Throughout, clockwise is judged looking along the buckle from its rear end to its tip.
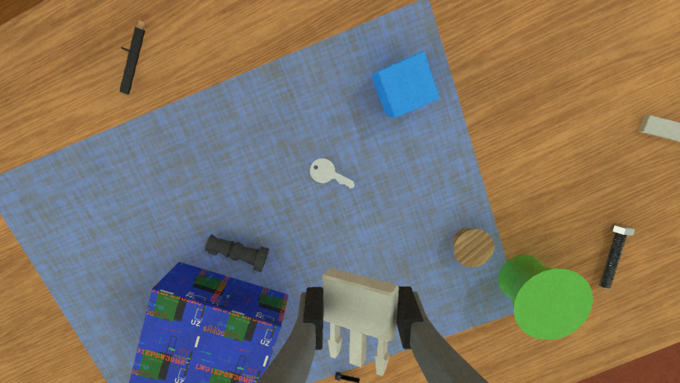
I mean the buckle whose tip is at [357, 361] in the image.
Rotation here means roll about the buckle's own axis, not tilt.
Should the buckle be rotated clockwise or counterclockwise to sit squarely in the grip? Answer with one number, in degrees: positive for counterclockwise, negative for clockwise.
27
